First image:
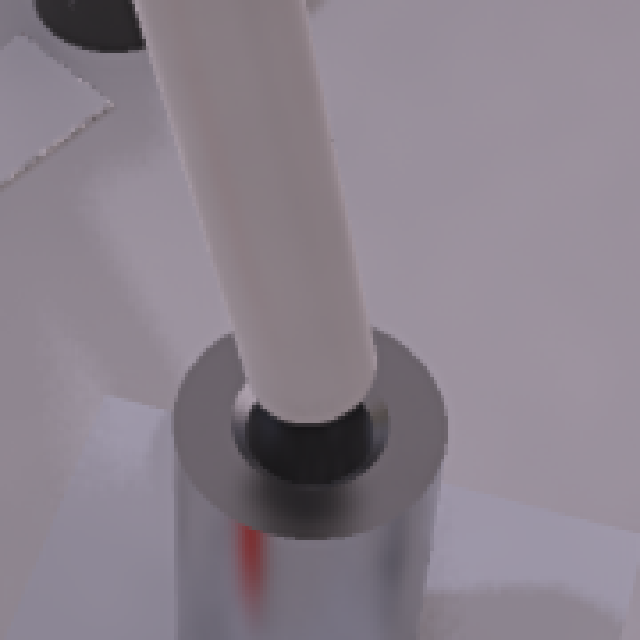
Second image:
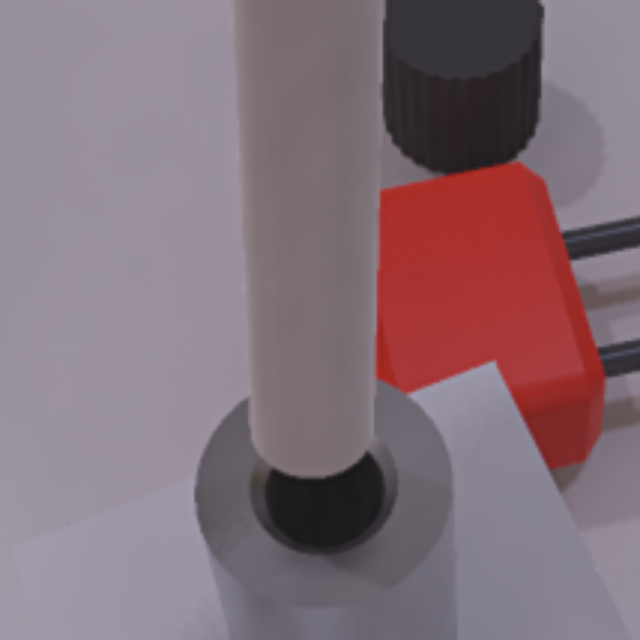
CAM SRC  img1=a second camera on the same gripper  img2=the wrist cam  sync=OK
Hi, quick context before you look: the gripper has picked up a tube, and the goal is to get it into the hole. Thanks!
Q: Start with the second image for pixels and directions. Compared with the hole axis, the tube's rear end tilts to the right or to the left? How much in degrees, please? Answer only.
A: right, 5°

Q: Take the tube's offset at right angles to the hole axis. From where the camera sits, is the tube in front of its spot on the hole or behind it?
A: behind

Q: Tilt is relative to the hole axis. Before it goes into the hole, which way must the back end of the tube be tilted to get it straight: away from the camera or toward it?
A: The back end must be tilted 10° toward the camera.

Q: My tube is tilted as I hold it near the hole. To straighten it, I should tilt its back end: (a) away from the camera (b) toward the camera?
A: b
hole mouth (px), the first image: (310, 422)
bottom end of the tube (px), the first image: (311, 365)
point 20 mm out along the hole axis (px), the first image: (322, 241)
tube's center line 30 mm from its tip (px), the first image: (245, 101)
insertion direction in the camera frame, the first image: [0.00, 0.57, 0.82]
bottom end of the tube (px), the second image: (312, 427)
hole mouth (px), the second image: (324, 485)
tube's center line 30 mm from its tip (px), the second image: (309, 122)
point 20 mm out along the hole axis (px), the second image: (304, 353)
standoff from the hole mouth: 7.9 mm
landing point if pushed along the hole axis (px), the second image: (319, 475)
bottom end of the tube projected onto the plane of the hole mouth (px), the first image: (307, 432)

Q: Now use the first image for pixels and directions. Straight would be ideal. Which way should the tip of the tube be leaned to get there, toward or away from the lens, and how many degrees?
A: Toward the lens, 7°

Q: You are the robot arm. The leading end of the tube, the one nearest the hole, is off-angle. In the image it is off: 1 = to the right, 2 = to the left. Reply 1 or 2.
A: 1
